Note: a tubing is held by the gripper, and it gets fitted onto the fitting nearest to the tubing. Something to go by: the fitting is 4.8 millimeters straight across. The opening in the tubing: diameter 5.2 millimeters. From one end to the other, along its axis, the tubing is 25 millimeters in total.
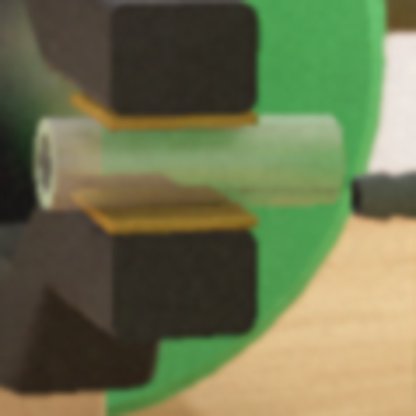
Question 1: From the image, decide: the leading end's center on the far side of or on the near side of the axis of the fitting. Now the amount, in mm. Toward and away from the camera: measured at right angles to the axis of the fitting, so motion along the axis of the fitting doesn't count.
0.7 mm to the near side
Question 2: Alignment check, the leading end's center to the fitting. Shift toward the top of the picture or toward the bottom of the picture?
down
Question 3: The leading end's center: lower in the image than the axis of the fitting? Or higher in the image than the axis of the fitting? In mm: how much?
3.3 mm higher
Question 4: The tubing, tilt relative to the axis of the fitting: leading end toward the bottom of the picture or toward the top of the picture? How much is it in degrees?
1° down
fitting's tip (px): [355, 197]
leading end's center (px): [333, 160]
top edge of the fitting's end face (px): [354, 175]
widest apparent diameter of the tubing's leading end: 86 px
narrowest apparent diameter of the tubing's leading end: 27 px
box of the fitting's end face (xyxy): [348, 175, 361, 218]
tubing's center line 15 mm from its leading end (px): [165, 162]
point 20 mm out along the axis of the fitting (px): [131, 205]
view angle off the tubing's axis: 72°
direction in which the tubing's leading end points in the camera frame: [0.93, -0.04, 0.36]
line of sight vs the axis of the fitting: 72°
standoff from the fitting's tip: 2.1 mm
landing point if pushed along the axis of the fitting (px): [356, 159]
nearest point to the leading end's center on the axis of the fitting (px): [332, 197]
